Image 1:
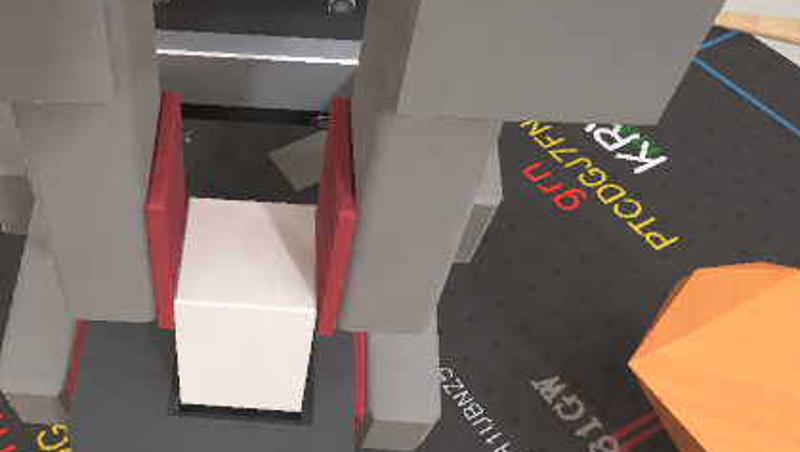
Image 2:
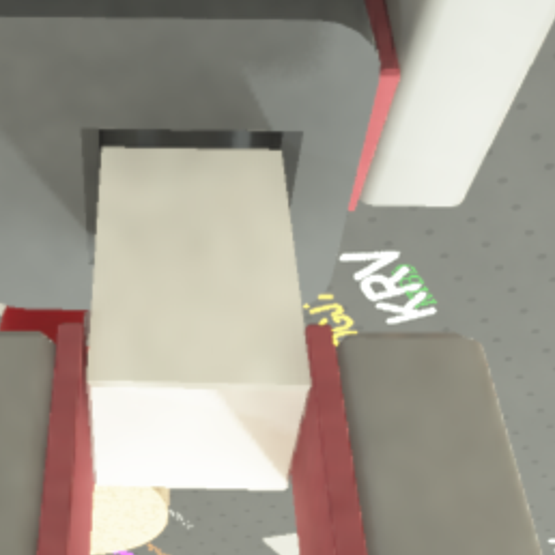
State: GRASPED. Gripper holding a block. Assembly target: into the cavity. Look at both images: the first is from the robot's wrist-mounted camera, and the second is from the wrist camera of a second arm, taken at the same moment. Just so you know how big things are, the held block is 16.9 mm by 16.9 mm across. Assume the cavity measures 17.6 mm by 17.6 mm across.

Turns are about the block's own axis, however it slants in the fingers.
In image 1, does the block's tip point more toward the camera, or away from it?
away

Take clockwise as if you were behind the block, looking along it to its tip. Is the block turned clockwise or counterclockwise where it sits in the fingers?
clockwise
